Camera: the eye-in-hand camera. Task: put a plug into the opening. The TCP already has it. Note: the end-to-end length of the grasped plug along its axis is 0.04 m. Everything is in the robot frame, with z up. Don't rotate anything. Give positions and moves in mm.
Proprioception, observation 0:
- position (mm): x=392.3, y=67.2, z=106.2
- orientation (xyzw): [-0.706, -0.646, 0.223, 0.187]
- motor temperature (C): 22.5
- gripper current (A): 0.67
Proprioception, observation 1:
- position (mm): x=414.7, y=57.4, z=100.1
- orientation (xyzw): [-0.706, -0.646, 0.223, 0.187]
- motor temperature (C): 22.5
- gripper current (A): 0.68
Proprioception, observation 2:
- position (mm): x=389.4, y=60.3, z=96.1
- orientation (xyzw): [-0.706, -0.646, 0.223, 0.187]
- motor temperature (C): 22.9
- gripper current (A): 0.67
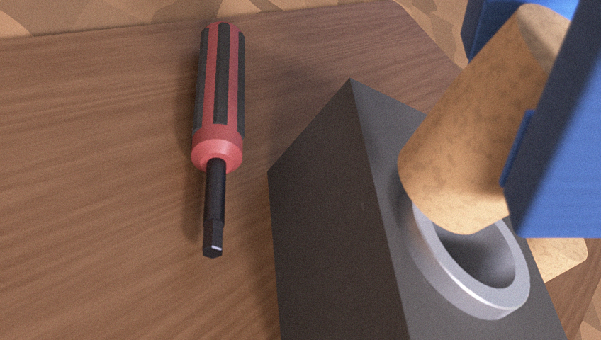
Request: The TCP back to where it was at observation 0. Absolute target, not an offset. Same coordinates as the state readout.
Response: x=392.3, y=67.2, z=106.2

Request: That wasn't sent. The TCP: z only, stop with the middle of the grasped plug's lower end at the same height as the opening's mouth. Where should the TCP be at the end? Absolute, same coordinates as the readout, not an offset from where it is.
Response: x=389.4, y=60.3, z=80.7
